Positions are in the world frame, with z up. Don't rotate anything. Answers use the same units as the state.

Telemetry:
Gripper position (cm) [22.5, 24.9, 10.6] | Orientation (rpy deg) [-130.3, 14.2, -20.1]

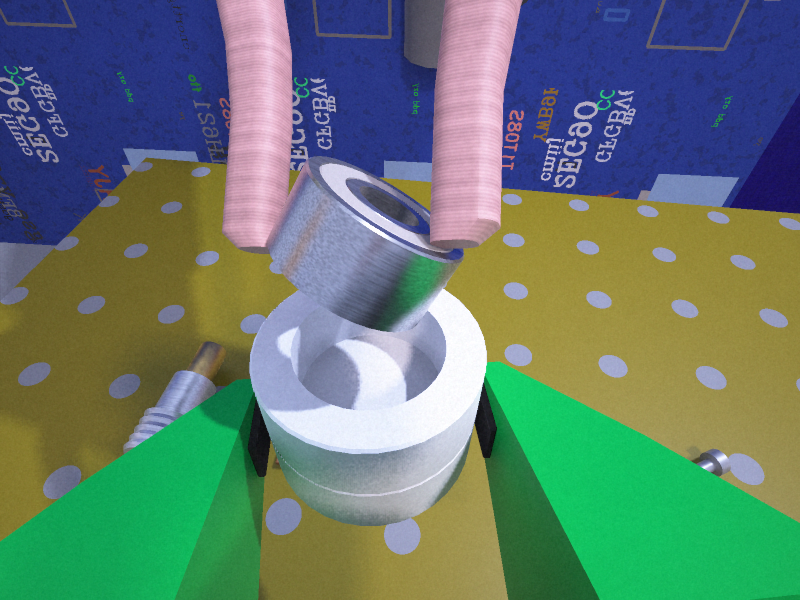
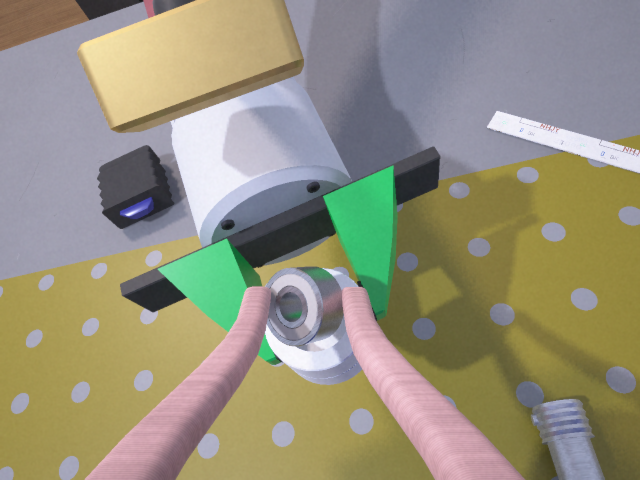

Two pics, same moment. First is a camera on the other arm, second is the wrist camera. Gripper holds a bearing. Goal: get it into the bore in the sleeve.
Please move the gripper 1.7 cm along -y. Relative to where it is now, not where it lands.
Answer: [0.0, -1.7, 0.0]

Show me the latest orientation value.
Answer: [-130.3, 14.2, -20.1]
